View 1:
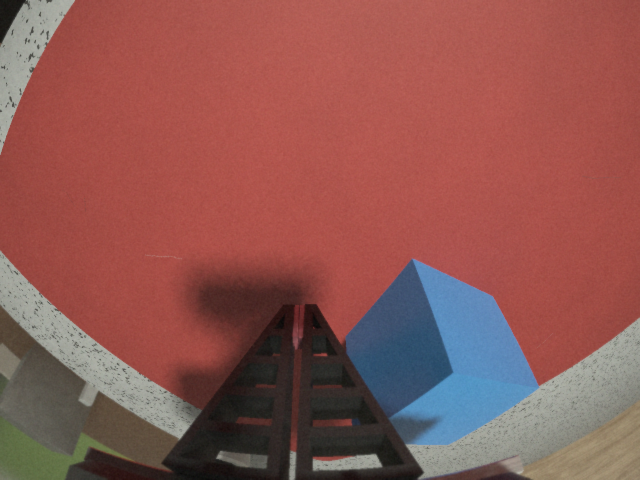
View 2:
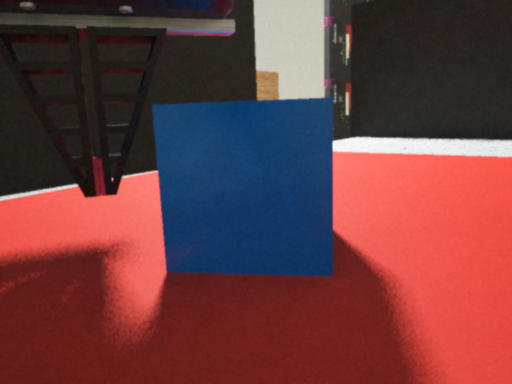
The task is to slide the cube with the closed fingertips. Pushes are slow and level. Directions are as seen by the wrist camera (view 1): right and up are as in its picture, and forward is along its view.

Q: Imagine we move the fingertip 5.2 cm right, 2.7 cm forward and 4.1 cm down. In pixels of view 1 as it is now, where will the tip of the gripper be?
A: (402, 371)

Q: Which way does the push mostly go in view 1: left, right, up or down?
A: right

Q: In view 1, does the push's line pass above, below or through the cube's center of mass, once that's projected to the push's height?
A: Below it

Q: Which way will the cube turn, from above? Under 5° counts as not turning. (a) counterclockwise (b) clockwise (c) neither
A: a
